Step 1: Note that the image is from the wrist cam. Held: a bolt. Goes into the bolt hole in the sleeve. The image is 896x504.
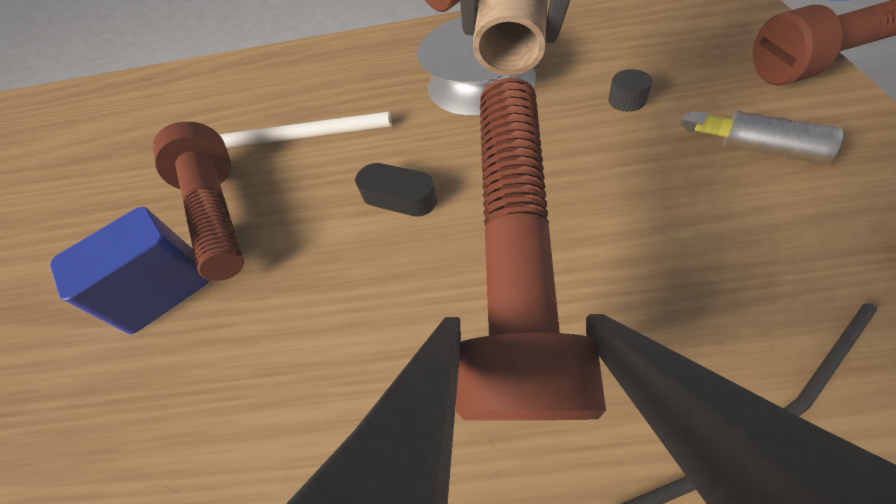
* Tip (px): (507, 97)
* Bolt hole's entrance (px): (508, 47)
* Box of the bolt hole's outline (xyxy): [478, 21, 538, 70]
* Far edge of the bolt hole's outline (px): (506, 70)
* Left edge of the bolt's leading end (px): (481, 98)
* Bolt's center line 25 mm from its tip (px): (511, 157)
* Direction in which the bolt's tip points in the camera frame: [-0.01, -0.93, 0.37]
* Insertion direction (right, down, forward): [0.13, -0.92, 0.37]
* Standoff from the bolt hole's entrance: 13.8 mm
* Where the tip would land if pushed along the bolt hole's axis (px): (510, 67)
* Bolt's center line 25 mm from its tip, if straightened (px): (501, 157)
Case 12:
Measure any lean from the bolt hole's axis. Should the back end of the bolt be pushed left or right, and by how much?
Left, 8°
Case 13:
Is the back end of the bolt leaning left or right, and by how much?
Right, 8°
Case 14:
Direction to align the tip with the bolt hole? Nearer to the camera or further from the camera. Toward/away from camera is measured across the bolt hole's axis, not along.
Nearer
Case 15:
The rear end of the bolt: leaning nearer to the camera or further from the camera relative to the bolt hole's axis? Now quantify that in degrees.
0°
